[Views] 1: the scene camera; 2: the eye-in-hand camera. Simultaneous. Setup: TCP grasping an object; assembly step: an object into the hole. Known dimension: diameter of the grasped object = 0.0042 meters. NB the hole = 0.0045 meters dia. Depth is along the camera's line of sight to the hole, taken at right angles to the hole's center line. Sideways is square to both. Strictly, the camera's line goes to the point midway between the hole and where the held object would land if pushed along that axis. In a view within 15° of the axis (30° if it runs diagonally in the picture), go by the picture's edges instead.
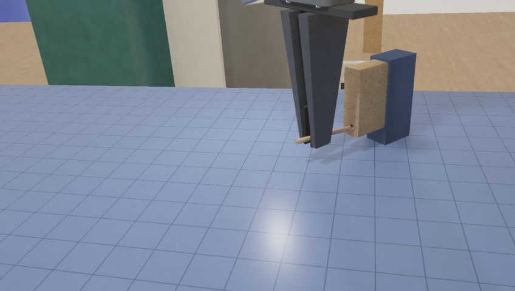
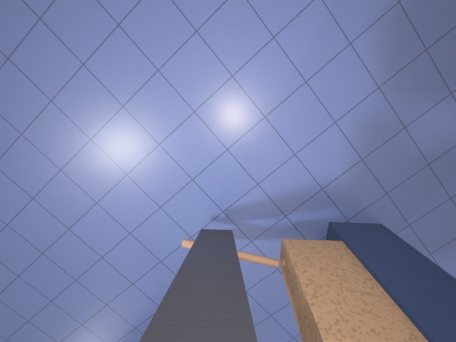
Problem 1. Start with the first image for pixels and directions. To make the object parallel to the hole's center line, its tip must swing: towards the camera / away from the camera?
Away

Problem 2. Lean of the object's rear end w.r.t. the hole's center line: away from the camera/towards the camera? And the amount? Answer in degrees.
10° away

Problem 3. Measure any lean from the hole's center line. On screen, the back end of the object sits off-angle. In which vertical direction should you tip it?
Down

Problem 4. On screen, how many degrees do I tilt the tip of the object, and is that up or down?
5°, up

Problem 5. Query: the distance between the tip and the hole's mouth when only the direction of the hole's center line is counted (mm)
3.2

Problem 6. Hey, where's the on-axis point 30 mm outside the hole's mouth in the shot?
[325, 136]

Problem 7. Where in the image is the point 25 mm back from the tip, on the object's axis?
[324, 134]

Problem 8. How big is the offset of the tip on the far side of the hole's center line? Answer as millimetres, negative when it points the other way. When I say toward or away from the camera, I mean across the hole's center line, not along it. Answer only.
-0.5

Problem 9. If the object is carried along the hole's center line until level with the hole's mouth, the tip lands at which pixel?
[352, 127]

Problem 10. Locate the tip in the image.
[349, 128]

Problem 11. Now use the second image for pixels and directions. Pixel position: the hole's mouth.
[283, 262]

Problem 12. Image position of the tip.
[277, 263]

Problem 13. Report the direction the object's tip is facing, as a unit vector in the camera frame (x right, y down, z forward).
[0.97, 0.23, 0.04]

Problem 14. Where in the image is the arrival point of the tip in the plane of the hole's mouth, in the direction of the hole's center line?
[283, 263]

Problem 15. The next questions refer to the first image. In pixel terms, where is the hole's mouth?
[351, 126]

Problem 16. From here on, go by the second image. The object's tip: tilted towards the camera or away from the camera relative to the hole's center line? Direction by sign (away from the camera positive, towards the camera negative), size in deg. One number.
6
